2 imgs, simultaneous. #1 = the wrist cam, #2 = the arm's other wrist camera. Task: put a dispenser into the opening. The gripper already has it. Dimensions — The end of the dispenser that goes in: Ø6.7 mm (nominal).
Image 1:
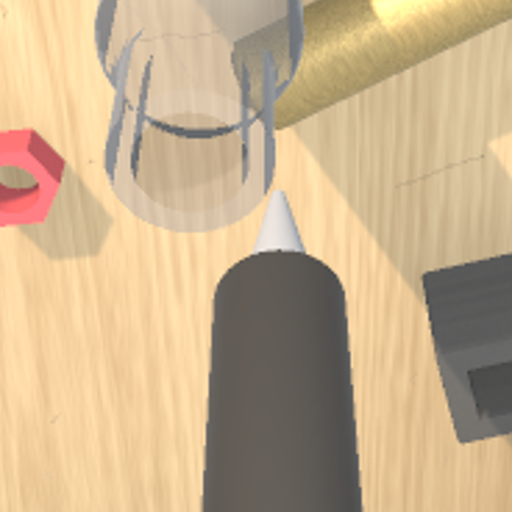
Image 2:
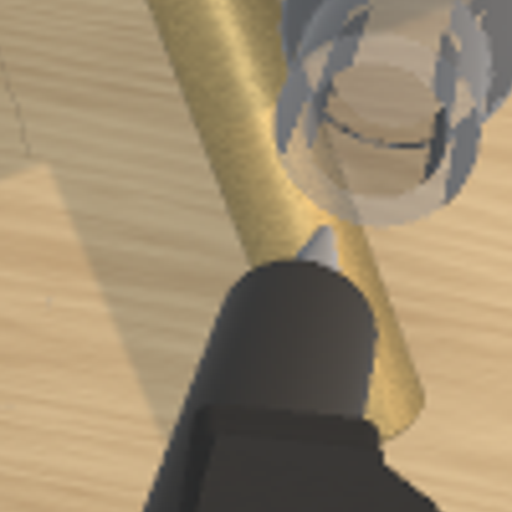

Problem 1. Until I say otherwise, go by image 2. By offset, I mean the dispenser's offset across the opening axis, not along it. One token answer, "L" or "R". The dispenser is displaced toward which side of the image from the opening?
L

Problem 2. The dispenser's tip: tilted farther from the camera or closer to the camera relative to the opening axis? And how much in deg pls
0°

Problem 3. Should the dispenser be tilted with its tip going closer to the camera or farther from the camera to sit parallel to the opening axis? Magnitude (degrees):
0°

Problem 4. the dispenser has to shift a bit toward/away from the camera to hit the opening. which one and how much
toward, 8.3 mm

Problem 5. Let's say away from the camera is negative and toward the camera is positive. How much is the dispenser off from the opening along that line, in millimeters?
-8.3 mm
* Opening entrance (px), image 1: [190, 163]
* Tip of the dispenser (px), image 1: [278, 195]
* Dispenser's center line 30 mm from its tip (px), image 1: [281, 416]
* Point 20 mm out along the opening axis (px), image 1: [179, 295]
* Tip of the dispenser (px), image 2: [325, 233]
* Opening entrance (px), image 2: [376, 131]
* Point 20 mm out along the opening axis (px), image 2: [346, 241]
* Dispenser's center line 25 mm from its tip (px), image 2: [279, 396]
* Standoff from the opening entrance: 2.2 mm
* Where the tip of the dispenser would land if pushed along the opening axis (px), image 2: [328, 221]
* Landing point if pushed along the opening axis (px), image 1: [277, 183]

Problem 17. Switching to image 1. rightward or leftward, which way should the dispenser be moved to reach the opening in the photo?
leftward
